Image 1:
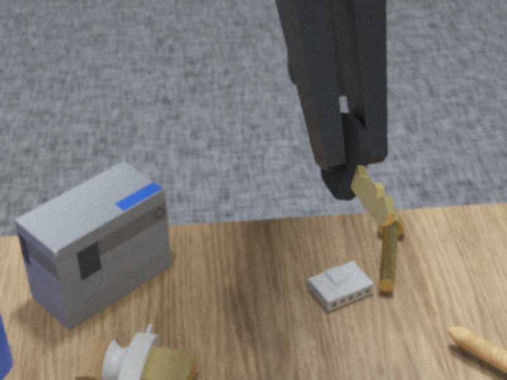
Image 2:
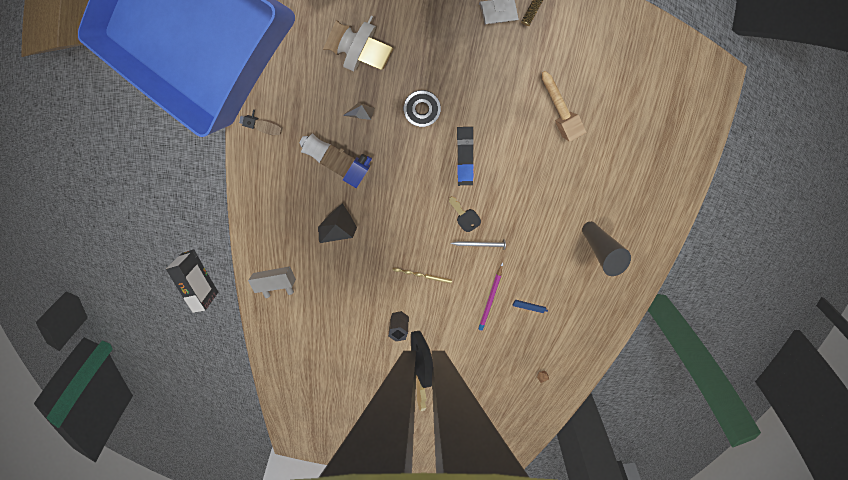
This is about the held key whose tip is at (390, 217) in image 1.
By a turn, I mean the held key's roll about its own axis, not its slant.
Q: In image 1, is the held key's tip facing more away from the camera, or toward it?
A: toward
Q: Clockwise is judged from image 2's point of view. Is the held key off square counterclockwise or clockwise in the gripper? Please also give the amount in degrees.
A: counterclockwise, 17°
